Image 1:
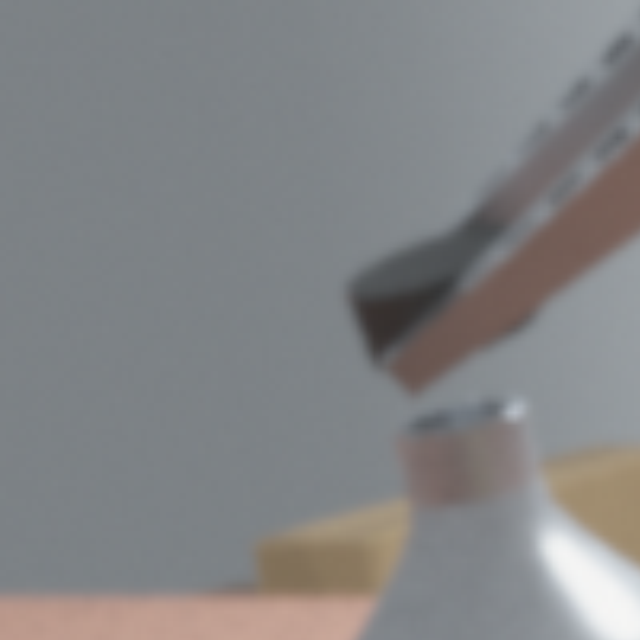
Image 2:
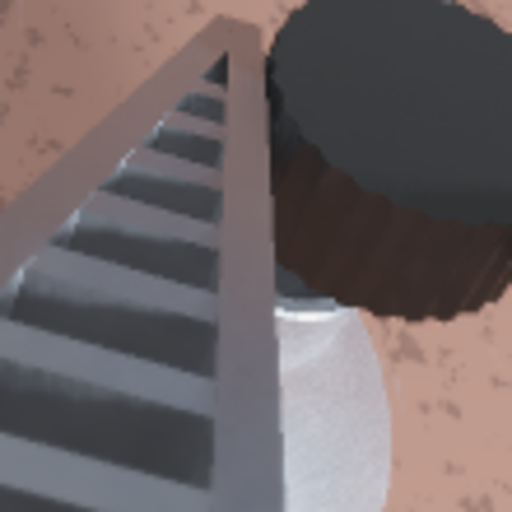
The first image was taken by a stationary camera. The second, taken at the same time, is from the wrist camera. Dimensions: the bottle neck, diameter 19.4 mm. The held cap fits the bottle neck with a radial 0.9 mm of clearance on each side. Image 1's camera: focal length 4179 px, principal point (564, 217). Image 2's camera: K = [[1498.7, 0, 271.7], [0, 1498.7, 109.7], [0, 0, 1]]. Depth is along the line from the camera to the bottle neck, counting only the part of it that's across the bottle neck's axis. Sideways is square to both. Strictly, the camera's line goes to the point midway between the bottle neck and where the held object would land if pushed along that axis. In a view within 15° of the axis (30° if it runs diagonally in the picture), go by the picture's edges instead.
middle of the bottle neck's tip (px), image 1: (458, 415)
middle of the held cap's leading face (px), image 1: (457, 335)
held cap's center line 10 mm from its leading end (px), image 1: (434, 272)
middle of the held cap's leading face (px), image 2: (379, 195)
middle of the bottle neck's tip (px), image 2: (289, 220)
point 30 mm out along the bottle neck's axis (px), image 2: (437, 14)
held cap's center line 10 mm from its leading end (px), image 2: (423, 112)
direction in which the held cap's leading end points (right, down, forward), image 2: [-0.29, 0.69, 0.66]
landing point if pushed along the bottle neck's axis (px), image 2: (329, 258)
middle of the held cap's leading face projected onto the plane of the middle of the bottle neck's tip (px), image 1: (472, 406)
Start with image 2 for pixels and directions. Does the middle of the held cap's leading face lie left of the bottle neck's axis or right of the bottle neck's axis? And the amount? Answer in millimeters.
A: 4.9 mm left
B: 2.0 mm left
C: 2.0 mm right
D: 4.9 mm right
D
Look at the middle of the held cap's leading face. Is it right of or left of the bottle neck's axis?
right
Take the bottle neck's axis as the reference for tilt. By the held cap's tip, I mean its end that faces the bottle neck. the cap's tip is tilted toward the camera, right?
yes
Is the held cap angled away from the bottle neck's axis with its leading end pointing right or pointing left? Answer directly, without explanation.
right
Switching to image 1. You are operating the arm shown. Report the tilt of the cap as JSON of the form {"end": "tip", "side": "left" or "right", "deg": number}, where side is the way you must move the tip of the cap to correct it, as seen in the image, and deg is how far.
{"end": "tip", "side": "left", "deg": 8}
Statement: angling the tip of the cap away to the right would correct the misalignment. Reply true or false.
false
